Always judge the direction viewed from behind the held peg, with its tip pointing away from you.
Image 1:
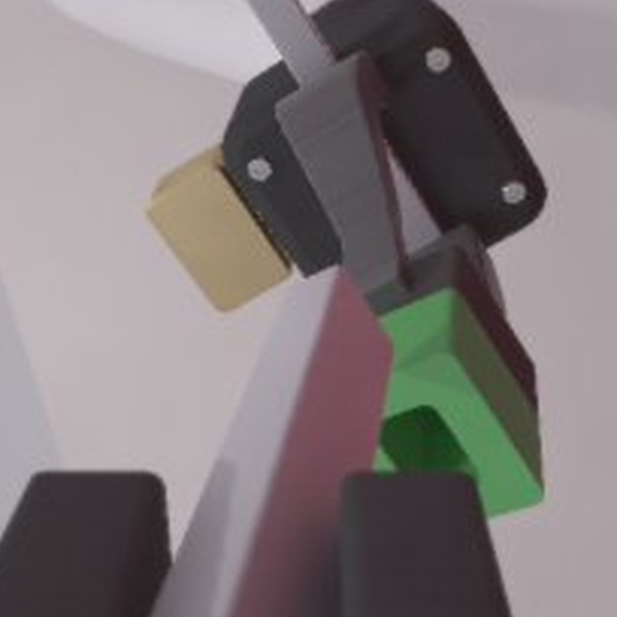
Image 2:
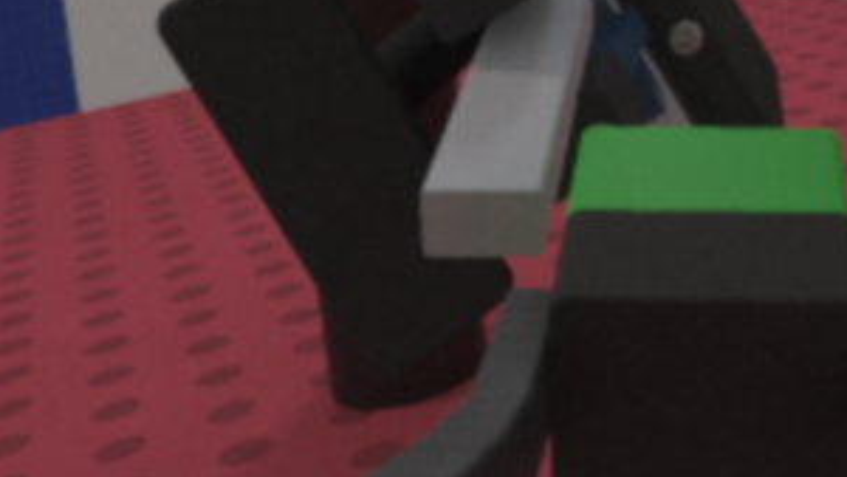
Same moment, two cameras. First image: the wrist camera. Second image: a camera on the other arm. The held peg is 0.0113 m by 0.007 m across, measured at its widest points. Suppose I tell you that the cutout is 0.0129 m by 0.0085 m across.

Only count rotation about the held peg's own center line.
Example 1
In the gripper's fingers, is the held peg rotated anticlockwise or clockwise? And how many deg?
Anticlockwise, 32 deg
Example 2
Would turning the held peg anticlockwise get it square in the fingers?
No
